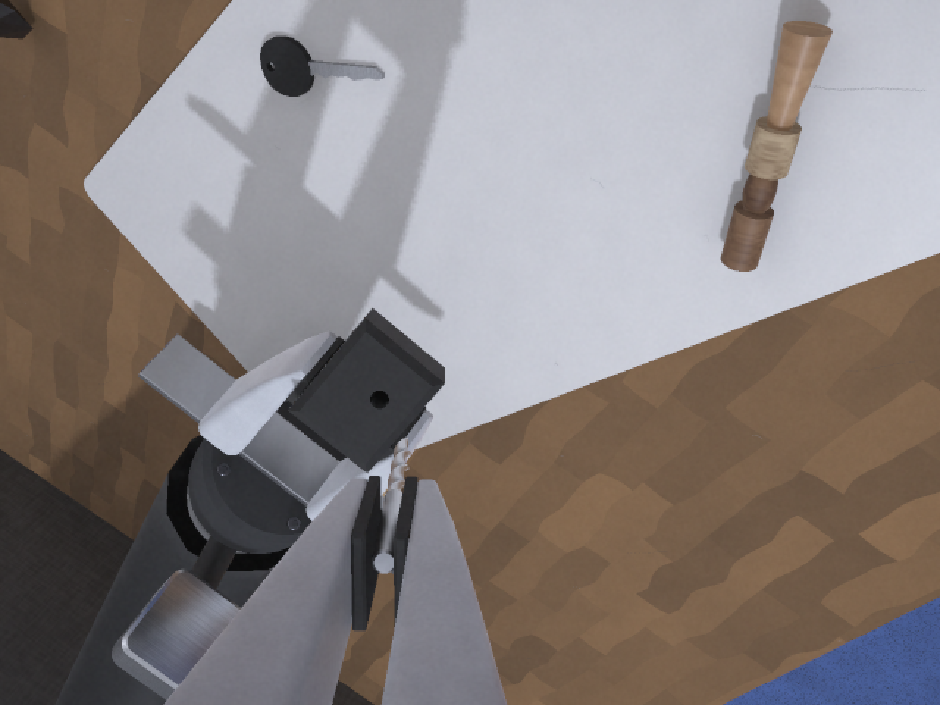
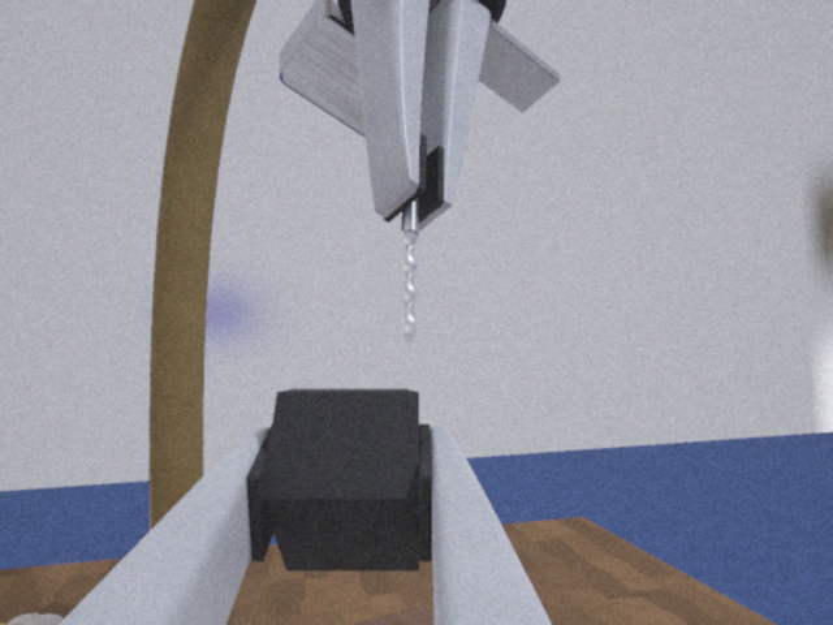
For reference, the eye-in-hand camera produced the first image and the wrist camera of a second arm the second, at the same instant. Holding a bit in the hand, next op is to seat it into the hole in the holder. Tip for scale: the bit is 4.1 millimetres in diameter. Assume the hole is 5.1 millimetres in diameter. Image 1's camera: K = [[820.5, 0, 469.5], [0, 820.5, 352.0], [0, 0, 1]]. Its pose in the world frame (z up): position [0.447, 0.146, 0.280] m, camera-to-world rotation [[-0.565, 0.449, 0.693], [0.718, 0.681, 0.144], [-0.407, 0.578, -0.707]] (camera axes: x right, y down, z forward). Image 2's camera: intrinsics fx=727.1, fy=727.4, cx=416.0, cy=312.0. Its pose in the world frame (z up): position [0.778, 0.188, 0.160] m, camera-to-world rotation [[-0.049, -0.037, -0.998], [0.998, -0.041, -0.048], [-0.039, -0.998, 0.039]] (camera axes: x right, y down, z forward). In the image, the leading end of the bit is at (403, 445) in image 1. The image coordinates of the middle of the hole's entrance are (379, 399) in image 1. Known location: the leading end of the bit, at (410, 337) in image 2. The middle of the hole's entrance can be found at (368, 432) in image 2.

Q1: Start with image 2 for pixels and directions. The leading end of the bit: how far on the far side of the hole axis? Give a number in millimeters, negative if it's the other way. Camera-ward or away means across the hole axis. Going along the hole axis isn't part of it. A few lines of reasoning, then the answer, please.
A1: Image 2: leading end at (410, 337), hole at (368, 432)
Image 1: leading end at (403, 445), hole at (379, 399)
Let g be the gap along the axis, d the offset away from image 2's camera, and s the offset to the right in image 2
s ≈ 9.0 mm
In image 2 it looks 23.1 mm out along the axis: 0.86 g - 0.52 d + 0.02 s = 23.1
In image 1 it looks 8.6 mm out along the axis: 0.24 g - 0.92 d + 0.32 s = 8.6
Solving: g = 27.2 mm, d = 0.9 mm
=> 0.9
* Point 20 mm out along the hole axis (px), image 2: (372, 358)
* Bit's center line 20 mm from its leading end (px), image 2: (410, 277)
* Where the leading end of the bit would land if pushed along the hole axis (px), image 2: (409, 435)
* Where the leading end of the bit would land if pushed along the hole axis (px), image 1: (408, 416)
